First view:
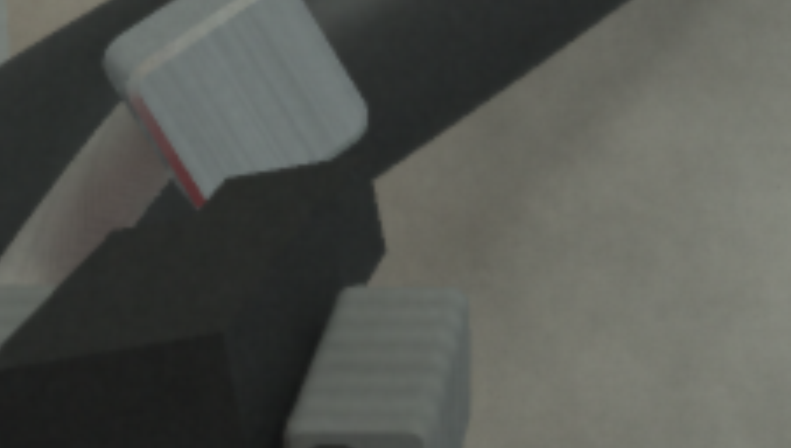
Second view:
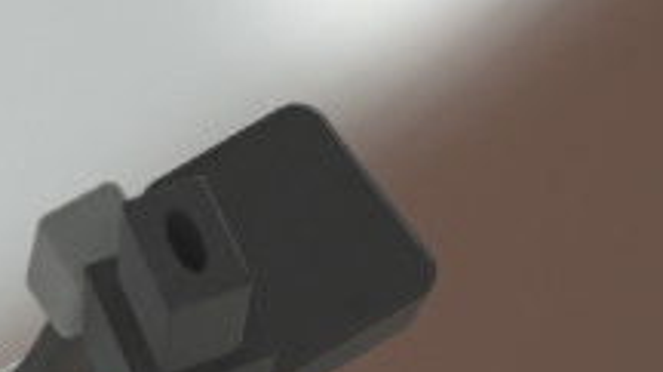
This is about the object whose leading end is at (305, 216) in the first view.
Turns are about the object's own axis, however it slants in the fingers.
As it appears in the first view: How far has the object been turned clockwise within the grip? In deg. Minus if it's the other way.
-11
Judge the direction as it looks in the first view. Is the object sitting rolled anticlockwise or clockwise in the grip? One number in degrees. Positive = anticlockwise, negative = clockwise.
11
